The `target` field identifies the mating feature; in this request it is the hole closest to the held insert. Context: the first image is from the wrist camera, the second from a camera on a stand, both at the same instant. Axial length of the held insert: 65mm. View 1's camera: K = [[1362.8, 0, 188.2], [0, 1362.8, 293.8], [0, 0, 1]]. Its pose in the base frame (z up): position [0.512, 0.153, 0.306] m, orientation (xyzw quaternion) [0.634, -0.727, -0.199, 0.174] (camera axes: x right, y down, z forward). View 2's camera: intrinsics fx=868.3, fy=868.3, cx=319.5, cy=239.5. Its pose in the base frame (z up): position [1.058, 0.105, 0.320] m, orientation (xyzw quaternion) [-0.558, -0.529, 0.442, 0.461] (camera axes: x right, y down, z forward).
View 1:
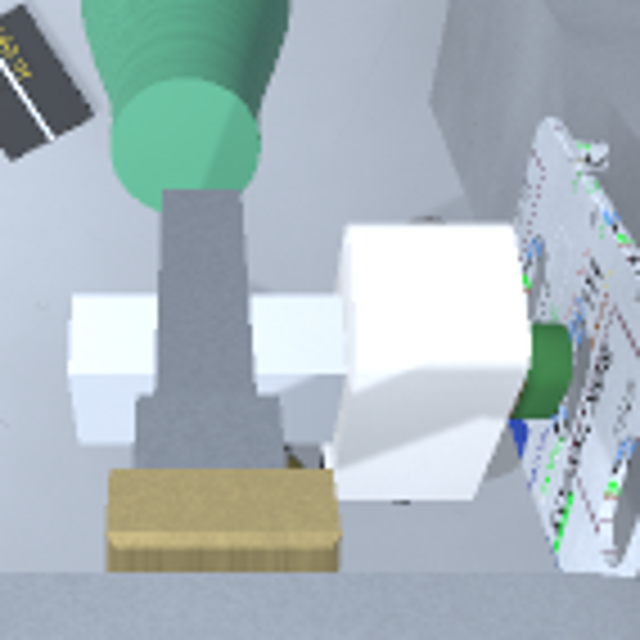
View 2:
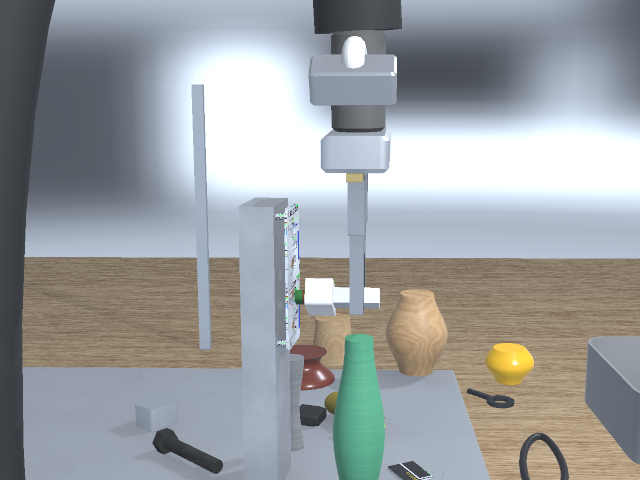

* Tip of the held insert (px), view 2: (295, 297)
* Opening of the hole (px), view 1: (570, 382)

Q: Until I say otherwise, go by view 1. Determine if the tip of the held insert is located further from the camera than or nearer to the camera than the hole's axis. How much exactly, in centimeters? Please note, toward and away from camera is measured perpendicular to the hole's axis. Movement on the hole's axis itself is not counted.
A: 0.21 cm further

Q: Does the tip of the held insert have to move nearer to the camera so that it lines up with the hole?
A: Yes

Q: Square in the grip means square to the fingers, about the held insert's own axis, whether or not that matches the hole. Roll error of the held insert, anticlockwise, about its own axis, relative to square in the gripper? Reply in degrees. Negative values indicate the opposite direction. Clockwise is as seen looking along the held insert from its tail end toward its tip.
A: -27
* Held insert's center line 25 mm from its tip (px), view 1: (372, 371)

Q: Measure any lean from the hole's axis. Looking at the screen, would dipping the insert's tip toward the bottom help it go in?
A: Yes

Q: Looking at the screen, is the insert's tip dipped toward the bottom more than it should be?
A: No
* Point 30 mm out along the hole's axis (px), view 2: (332, 295)
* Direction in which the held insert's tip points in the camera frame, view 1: [1.00, 0.00, 0.00]
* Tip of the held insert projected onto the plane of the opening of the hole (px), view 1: (566, 372)
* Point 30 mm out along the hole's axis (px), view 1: (348, 364)
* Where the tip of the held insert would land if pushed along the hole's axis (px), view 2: (294, 296)
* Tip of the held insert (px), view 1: (557, 371)

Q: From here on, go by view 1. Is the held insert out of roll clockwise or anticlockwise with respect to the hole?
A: Clockwise

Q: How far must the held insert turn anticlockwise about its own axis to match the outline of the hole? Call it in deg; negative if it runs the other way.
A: 27

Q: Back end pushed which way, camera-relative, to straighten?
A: Toward the camera.

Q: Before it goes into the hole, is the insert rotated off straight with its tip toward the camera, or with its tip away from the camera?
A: It's rotated with its tip toward the camera.
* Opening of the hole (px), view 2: (294, 293)

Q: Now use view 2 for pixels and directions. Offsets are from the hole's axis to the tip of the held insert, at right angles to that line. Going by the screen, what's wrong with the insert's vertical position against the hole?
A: It's low

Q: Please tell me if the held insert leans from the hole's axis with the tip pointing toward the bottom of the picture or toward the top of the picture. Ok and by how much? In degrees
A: 1 degree down
